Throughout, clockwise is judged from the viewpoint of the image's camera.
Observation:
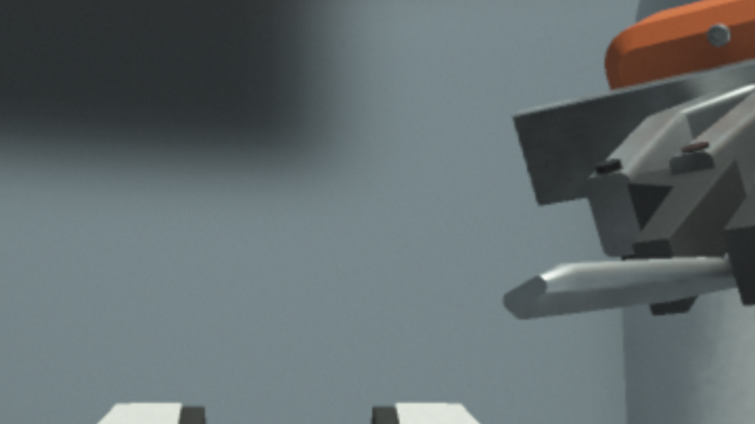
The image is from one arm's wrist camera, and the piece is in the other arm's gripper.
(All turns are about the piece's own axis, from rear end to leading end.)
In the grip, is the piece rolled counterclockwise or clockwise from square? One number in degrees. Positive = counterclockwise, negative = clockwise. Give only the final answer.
20
